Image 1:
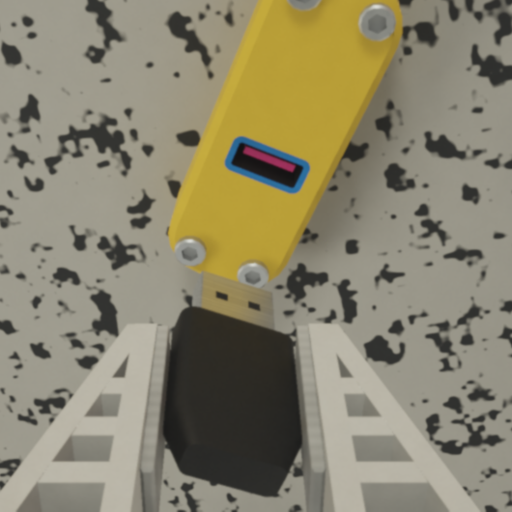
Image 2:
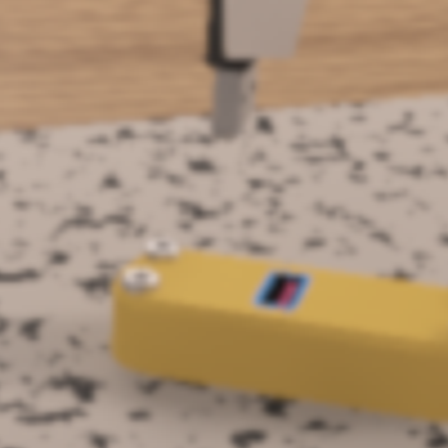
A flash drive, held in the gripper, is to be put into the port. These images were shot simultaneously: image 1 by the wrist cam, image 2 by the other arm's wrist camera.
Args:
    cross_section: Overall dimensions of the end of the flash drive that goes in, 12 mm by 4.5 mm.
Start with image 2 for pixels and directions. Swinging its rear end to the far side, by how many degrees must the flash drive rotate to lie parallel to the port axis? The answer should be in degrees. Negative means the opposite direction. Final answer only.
5

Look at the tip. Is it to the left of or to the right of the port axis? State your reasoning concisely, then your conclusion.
Tip at (232, 123), port at (282, 290)
Gap along the axis ≈ 27.5 mm
Pushed straight in, it lands at (225, 280)
Its miss has a component of 57.6 px left
Scale that way ≈ 6.1 px/mm
Offset = 57.6 / 6.1 = 9.4 mm
Final answer: left

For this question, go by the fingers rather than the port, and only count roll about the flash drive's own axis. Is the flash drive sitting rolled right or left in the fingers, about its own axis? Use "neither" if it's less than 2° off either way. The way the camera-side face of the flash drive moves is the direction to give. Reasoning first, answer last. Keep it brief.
Across its tip, its midline runs from (219, 120) to (246, 125)
Square in the fingers, that would run from (218, 123) to (246, 123)
So it's rolled about 21° left
Final answer: left

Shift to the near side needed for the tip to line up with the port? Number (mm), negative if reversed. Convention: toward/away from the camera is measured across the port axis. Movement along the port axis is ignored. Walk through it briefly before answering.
Image 2: tip at (232, 123), port at (282, 290)
Image 1: tip at (232, 291), port at (267, 165)
Let g be the gap along the axis, d the offset away from image 2's camera, and s the offset to the right in image 2
s ≈ -9.4 mm
In image 2 it looks 25.9 mm out along the axis: 0.91 g + 0.42 d + 0.01 s = 25.9
In image 1 it looks -3.3 mm across the axis (right is positive): -1.0 d + 0.08 s = -3.3
Solving: g = 27.4 mm, d = 2.5 mm
Final answer: 2.5
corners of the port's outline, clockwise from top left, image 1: (240, 141), (304, 166), (293, 188), (230, 164)
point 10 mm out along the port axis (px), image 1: (264, 191)
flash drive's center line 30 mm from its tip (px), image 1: (232, 420)
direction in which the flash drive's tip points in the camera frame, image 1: [0.00, -0.49, 0.87]
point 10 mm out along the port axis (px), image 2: (285, 233)
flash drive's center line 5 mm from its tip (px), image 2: (235, 94)
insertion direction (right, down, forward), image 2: [-0.03, 0.91, 0.41]
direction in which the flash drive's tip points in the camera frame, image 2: [-0.05, 0.87, 0.48]
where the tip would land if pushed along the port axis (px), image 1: (244, 207)
